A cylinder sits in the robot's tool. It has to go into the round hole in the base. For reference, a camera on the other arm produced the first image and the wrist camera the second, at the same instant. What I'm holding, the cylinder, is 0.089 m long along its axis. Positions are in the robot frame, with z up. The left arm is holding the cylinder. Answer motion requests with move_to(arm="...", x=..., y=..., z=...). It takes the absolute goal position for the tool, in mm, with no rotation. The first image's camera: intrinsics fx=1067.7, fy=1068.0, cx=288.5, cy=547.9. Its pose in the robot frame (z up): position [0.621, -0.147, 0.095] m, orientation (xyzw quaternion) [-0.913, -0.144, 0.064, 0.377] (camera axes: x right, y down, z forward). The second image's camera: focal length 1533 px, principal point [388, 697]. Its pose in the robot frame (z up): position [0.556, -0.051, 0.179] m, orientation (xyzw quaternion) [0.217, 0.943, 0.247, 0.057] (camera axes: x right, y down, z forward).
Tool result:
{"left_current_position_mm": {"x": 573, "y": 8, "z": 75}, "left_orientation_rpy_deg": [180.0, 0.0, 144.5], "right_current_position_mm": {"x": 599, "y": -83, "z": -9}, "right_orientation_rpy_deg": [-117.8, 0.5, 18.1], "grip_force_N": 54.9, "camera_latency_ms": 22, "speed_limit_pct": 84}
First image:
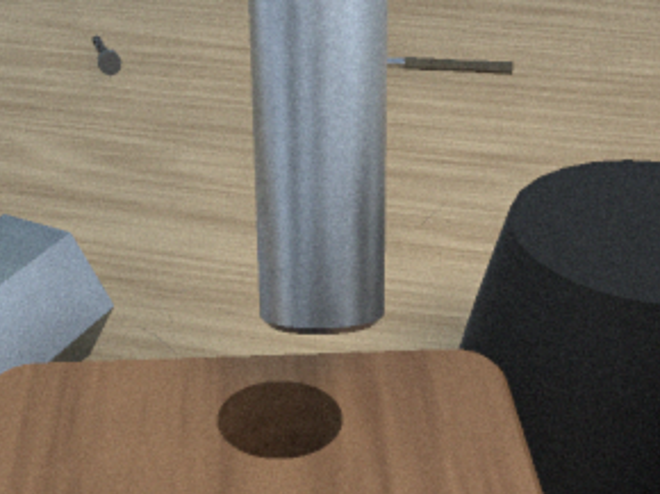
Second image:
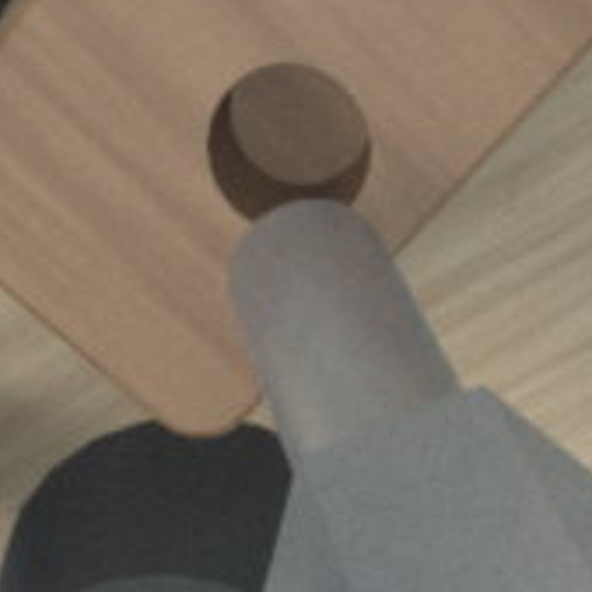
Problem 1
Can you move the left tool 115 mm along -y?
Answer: move_to(arm="left", x=573, y=-107, z=75)
